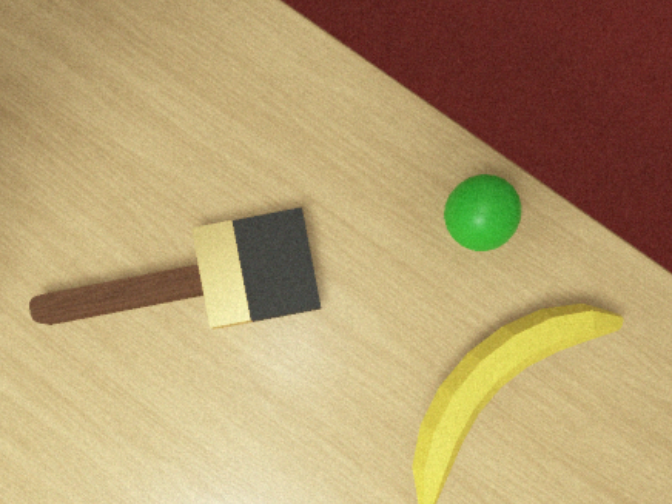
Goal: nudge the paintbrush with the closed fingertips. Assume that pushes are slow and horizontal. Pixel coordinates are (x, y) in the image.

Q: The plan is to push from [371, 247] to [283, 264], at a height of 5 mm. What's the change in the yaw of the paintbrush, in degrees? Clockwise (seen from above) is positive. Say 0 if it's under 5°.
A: 0
